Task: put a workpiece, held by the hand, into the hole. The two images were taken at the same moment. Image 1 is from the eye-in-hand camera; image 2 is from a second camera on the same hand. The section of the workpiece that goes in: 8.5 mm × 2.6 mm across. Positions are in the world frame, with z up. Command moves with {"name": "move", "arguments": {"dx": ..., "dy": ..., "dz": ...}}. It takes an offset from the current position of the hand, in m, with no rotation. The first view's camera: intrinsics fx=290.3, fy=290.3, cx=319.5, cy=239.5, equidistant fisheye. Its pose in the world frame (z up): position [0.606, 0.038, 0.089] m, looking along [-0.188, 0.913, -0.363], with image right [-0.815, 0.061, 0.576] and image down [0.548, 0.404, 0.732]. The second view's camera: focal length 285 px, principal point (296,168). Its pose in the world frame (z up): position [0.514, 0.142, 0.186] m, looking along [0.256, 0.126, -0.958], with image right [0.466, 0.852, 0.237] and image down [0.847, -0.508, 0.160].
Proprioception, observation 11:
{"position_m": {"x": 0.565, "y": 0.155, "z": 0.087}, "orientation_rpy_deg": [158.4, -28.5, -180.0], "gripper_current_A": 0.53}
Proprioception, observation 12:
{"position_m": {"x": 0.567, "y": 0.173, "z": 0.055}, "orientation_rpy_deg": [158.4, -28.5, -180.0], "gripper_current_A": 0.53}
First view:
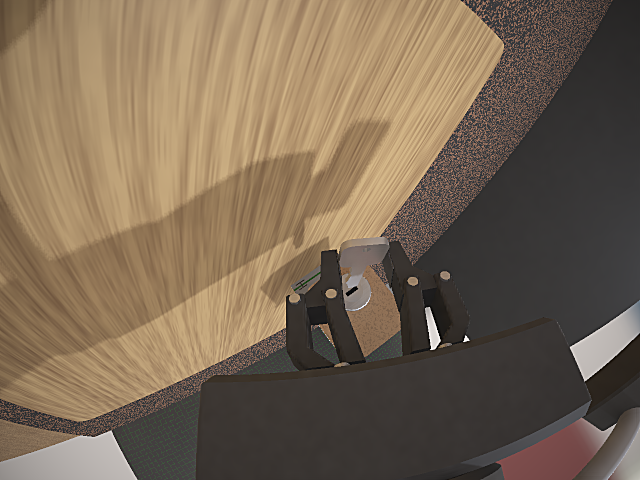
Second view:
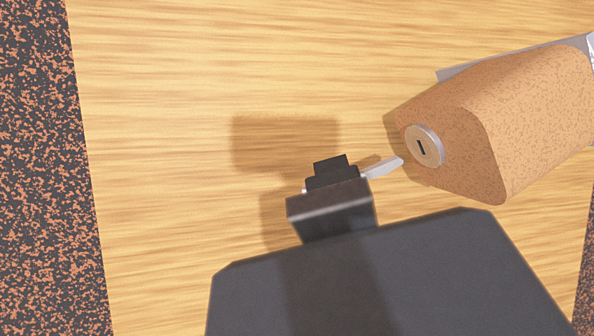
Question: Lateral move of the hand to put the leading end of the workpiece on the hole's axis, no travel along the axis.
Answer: {"name": "move", "arguments": {"dx": -0.001, "dy": 0.000, "dz": 0.001}}
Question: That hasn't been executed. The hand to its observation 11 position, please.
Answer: {"name": "move", "arguments": {"dx": -0.002, "dy": -0.018, "dz": 0.032}}
